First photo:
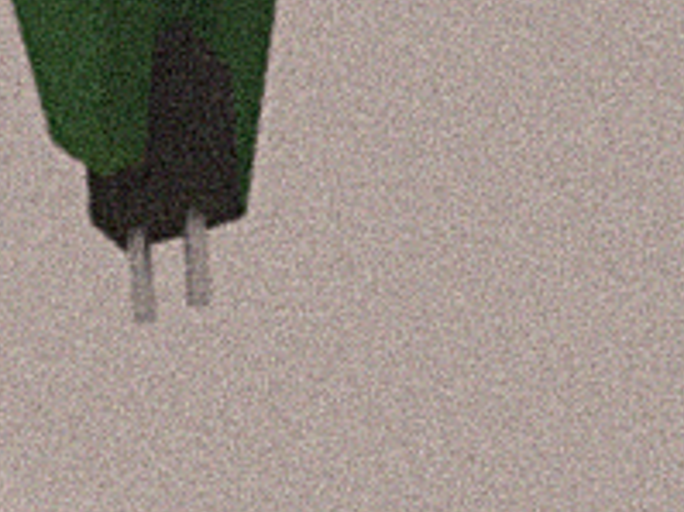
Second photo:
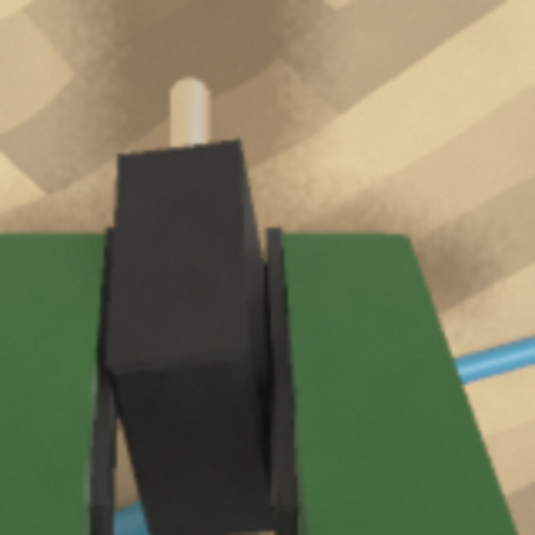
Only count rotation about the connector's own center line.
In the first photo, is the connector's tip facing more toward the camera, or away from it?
Toward

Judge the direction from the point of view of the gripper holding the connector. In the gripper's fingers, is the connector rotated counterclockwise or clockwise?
Counterclockwise

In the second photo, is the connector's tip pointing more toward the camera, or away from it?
Away

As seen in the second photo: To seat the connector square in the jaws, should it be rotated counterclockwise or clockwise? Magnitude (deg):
Clockwise, 9 degrees
